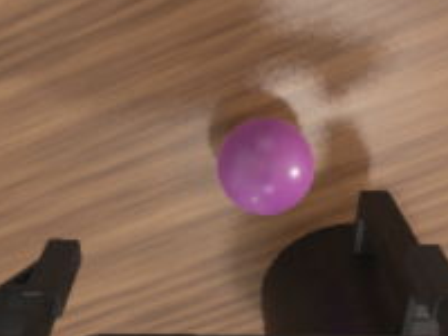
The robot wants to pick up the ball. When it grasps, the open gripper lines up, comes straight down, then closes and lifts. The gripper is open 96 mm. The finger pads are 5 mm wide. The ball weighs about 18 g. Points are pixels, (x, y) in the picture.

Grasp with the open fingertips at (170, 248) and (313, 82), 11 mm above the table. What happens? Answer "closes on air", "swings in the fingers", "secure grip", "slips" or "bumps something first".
secure grip
